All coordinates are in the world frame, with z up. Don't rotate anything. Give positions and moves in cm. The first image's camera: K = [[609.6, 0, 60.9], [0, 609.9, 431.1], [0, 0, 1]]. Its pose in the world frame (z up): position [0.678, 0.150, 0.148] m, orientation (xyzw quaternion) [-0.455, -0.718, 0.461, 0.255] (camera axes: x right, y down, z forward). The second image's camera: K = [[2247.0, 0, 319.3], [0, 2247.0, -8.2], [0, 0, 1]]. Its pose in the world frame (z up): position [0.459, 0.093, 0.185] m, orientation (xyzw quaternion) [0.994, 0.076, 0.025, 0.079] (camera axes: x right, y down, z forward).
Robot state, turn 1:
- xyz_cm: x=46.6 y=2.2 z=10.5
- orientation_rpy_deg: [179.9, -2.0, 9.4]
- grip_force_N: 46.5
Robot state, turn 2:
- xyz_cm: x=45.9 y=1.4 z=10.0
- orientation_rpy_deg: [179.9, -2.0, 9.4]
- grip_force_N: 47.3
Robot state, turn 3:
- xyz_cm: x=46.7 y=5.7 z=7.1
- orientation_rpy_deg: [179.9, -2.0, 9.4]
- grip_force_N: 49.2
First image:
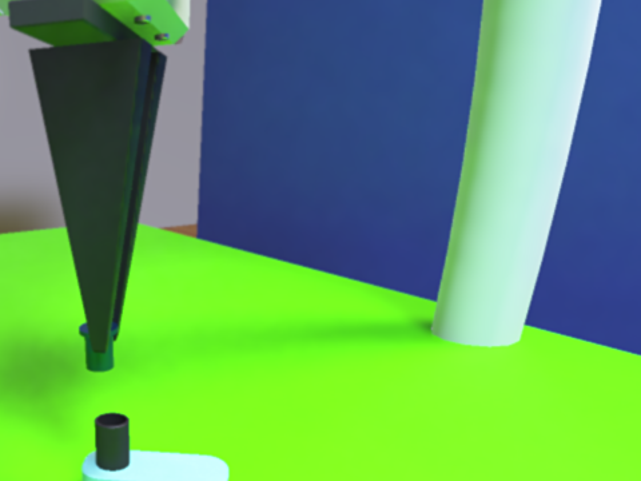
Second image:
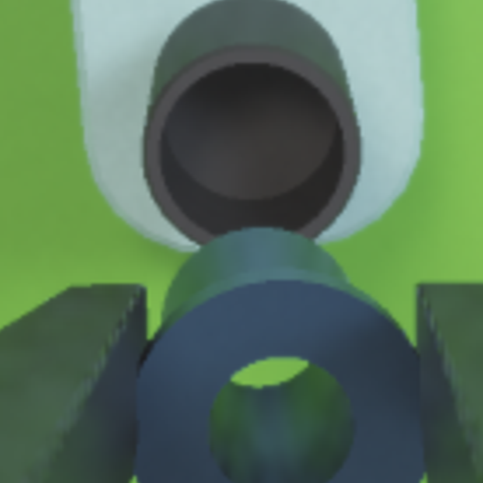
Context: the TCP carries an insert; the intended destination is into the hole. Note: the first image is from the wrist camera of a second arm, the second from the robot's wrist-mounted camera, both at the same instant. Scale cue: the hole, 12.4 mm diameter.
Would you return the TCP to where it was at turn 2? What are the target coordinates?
x=45.9 y=1.4 z=10.0
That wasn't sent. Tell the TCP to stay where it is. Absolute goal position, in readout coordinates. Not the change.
x=46.7 y=5.7 z=7.1
